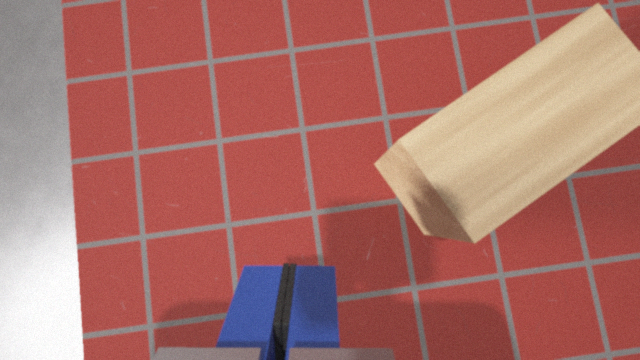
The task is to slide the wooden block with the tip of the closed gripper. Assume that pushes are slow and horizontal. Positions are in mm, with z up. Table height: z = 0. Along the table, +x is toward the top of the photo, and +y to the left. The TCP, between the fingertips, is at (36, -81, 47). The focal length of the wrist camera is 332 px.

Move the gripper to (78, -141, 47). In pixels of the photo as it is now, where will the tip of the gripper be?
(470, 162)

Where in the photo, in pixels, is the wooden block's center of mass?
(497, 137)

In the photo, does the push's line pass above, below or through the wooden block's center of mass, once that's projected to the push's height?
Through it

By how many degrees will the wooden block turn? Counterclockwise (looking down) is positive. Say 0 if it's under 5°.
0

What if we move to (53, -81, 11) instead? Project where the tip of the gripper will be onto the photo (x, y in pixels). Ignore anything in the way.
(299, 231)

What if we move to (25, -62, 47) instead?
(231, 325)

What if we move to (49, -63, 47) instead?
(236, 248)

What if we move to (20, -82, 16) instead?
(299, 313)
